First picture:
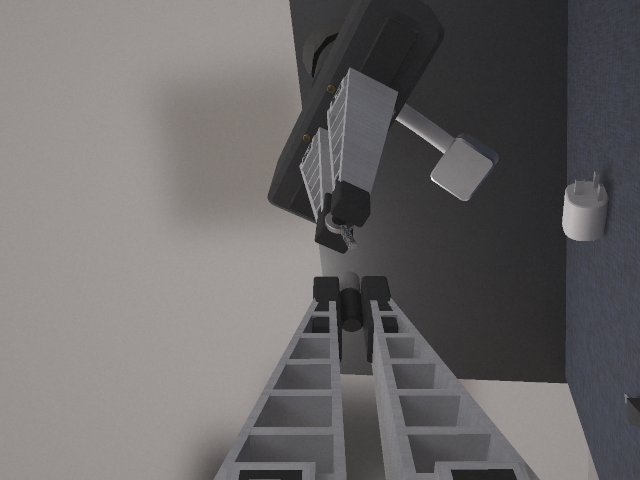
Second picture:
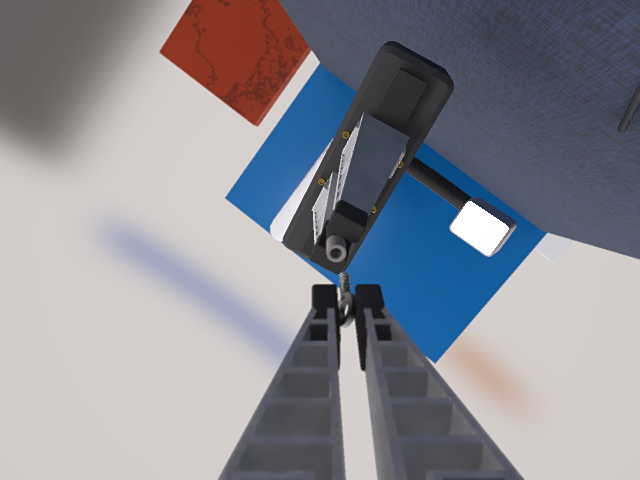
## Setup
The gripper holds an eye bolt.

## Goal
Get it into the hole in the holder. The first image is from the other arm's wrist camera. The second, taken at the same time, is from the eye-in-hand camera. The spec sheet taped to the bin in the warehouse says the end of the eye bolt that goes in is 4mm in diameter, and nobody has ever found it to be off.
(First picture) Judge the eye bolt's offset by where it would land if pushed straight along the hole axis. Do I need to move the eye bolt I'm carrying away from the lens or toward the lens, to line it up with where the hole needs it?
I need to move it away from the lens.
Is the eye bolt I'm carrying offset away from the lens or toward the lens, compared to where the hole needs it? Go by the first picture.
It's offset toward the lens.
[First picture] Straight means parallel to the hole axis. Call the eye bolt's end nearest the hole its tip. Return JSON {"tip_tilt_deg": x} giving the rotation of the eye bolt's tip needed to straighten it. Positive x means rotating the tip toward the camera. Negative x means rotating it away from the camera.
{"tip_tilt_deg": 11}
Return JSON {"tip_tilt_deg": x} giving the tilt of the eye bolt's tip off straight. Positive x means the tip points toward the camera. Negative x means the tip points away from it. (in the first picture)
{"tip_tilt_deg": -11}
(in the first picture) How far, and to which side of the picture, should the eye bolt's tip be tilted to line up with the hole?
17° to the left
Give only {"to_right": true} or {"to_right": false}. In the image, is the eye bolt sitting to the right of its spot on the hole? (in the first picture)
{"to_right": true}
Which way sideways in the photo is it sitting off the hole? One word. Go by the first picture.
right
